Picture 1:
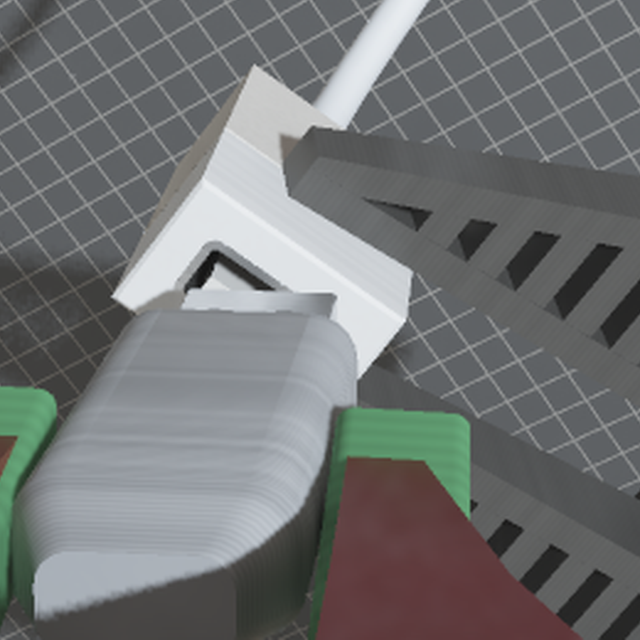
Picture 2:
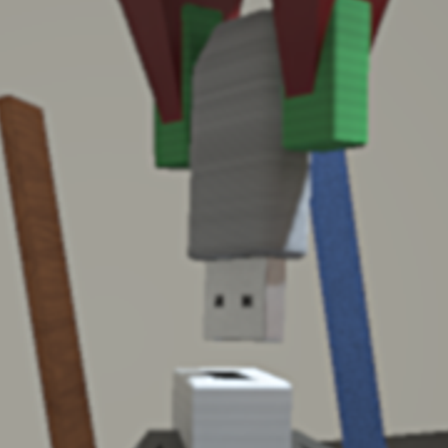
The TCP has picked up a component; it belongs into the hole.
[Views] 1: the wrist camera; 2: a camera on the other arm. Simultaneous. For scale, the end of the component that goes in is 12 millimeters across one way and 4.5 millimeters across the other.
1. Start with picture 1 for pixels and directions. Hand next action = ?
Swing the component's rear end 3° right and 3° to the far side, pivoting on its leading end. Roll it 36° clockwise, as seen from its rear end. Move the component 0.6 mm left and 2.0 mm to the far side. Then slide it straight in.
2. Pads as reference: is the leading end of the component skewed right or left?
right
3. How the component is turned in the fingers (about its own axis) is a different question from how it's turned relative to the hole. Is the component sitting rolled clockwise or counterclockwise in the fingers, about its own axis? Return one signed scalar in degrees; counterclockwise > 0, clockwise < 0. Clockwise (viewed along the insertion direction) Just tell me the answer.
+3
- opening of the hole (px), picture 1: (258,310)
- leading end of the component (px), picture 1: (263,316)
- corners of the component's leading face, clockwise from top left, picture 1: (189,287), (337,292), (337,345), (190,340)
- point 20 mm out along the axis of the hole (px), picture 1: (223,422)
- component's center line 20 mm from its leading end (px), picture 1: (219,416)
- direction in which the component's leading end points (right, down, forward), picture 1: [0.05, -0.20, 0.98]
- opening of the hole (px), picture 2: (227,375)
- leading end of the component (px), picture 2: (242,341)
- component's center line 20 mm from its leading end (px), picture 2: (246,204)
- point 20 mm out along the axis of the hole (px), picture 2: (229,238)
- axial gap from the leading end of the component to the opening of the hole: 5.1 mm
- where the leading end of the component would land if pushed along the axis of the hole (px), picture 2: (241,375)
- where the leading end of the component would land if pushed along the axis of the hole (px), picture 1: (271,291)
